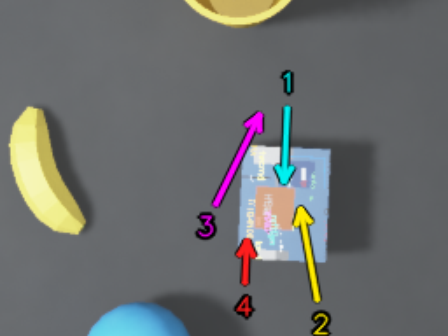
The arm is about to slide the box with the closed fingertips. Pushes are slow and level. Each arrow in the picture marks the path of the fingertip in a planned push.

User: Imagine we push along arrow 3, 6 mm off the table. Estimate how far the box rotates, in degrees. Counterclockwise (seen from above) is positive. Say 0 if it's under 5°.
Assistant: -12

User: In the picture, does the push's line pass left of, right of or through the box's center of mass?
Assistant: Left of it

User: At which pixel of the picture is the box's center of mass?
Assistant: [283, 201]

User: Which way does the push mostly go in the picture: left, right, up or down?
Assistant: up

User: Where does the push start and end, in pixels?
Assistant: From [215, 204] to [259, 115]
